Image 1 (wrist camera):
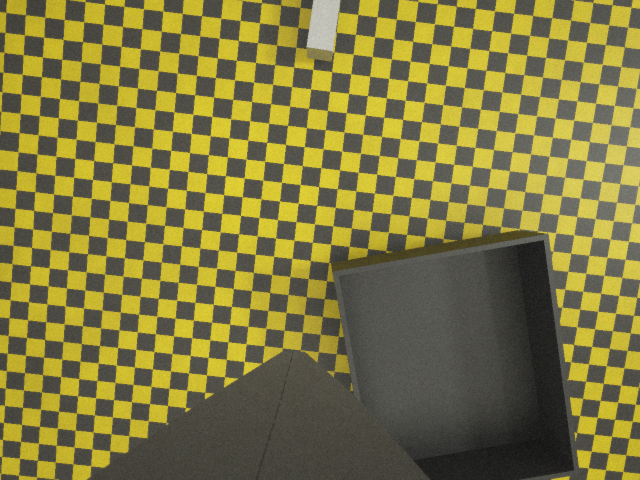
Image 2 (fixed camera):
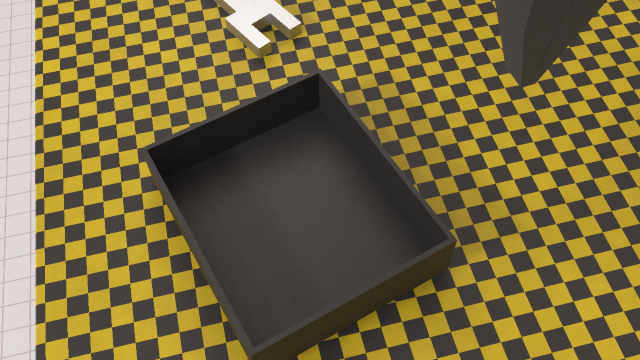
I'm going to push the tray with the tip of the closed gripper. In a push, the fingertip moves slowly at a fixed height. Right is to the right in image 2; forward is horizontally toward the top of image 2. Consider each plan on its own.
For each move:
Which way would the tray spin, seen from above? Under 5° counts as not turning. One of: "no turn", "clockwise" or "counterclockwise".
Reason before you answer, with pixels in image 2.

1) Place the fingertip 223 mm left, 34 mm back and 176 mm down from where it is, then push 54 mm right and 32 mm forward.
Center of mass: (292, 214)
Path: (166, 278) to (242, 239)
The line of the push goes through the center of mass.
That leaves almost no lever to turn it.
Answer: no turn

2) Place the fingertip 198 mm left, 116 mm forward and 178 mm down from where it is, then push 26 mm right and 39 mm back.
Center of mass: (292, 214)
Path: (218, 120) to (245, 156)
Looking along the push, its line passes 2 mm right of the center of mass.
That leaves almost no lever to turn it.
Answer: no turn

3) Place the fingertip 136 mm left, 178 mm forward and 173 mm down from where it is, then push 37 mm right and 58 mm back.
Center of mass: (292, 214)
Path: (291, 62) to (333, 111)
Looking along the push, its line passes 81 mm left of the center of mass.
Pushing on the left turns it clockwise.
Answer: clockwise

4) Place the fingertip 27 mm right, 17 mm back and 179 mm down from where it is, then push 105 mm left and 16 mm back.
Center of mass: (292, 214)
Path: (503, 256) to (364, 277)
Looking along the push, its line passes 60 mm left of the center of mass.
Pushing on the left turns it clockwise.
Answer: clockwise

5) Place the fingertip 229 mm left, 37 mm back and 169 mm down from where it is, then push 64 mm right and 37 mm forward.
Center of mass: (292, 214)
Path: (156, 278) to (247, 232)
The line of the push goes through the center of mass.
That leaves almost no lever to turn it.
Answer: no turn

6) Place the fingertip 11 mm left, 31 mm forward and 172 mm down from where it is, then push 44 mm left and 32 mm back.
Center of mass: (292, 214)
Path: (446, 198) to (392, 234)
Looking along the push, its line passes 61 mm left of the center of mass.
Pushing on the left turns it clockwise.
Answer: clockwise
